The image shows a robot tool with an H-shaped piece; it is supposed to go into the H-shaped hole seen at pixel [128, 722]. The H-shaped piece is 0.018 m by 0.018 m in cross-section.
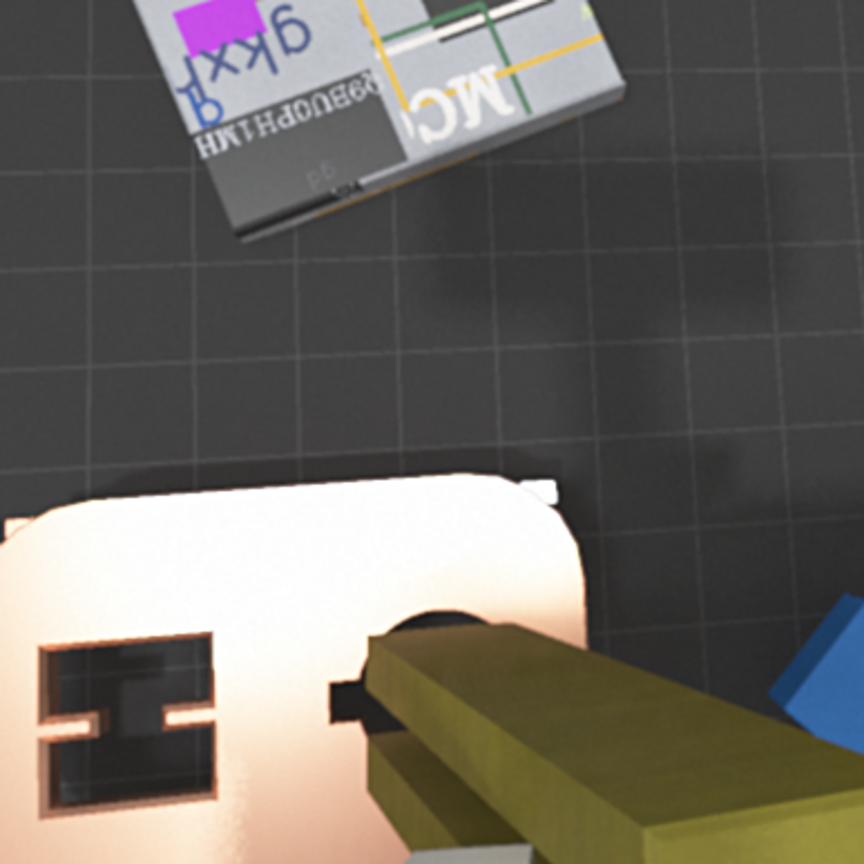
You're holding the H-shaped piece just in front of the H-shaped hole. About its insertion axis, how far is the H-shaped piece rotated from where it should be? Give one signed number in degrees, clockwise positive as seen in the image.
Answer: +2°
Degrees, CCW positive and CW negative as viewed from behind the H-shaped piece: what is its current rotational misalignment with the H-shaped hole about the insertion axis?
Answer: -2°
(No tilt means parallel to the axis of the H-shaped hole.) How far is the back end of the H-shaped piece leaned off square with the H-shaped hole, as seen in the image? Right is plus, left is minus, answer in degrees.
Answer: 17°
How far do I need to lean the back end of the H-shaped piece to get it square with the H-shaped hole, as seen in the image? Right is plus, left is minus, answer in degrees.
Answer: -17°
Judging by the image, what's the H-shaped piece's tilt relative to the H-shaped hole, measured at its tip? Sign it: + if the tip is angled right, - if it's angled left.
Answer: -17°
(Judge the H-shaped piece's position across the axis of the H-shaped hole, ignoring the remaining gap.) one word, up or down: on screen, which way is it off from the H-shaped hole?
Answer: up
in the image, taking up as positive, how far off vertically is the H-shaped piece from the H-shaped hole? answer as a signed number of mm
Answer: +5 mm
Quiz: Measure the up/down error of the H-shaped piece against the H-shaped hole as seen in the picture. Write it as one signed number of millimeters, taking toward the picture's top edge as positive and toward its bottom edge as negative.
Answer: +5 mm
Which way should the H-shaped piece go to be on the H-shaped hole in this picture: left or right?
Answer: left
